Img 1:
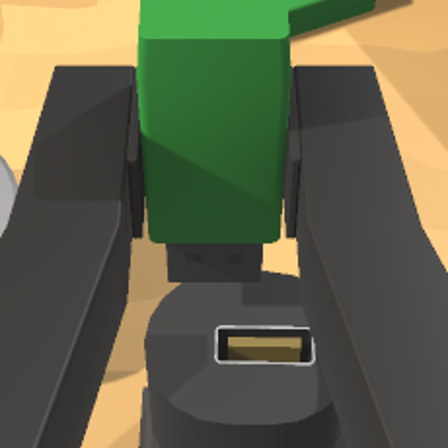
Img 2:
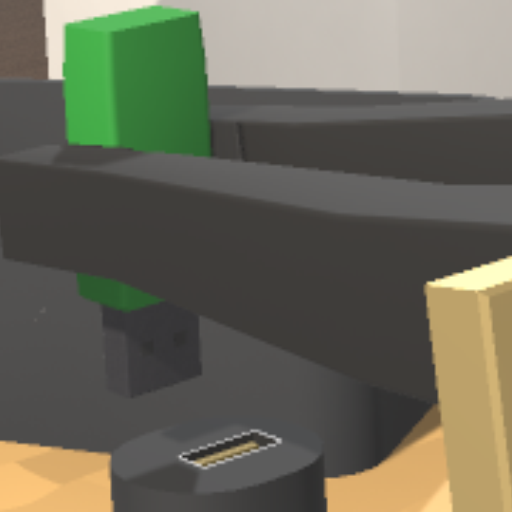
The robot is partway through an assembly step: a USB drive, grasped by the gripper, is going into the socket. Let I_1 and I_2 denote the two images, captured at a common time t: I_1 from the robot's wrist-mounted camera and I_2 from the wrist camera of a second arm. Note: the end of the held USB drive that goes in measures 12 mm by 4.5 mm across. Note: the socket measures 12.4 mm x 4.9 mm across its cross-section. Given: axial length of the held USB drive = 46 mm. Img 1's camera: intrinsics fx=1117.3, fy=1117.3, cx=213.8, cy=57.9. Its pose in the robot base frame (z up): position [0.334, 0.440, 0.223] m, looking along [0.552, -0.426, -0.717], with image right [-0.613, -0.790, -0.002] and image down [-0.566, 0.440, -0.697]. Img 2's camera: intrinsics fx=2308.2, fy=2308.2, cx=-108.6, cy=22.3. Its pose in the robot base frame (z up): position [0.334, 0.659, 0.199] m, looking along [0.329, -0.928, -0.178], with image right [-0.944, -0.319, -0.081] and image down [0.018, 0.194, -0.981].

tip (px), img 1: (214, 268)
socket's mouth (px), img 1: (264, 345)
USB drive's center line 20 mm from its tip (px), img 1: (214, 172)
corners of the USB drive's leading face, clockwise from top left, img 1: (168, 254), (260, 254), (261, 283), (167, 283)
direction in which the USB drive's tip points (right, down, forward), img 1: [0.00, 0.70, 0.72]
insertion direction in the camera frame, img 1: [0.00, 0.70, 0.72]
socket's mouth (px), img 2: (230, 449)
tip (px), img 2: (154, 383)
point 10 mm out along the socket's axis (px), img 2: (226, 372)
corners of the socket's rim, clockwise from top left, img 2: (179, 456), (255, 431), (281, 441), (204, 467)
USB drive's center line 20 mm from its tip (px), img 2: (144, 228)
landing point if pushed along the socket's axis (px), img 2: (159, 450)
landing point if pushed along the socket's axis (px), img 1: (214, 305)

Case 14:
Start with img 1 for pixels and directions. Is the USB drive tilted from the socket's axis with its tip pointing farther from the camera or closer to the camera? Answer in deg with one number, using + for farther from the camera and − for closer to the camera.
0

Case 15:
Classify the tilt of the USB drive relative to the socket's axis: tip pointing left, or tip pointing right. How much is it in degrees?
0°

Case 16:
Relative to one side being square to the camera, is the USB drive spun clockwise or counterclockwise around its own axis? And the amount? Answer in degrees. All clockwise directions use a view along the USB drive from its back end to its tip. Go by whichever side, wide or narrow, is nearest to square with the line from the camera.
0°

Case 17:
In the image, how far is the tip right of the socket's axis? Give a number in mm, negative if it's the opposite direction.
-6.8

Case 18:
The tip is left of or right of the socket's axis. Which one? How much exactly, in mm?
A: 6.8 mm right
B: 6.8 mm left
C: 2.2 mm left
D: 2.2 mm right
B

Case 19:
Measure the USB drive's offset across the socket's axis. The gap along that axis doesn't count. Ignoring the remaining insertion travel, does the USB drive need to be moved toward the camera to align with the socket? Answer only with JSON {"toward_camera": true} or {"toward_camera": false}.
{"toward_camera": true}

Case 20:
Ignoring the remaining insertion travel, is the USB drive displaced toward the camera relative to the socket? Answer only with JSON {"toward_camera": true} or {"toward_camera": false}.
{"toward_camera": false}

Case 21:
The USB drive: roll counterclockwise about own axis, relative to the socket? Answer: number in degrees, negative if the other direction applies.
1

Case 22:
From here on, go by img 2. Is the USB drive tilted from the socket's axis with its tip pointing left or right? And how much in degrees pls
0°
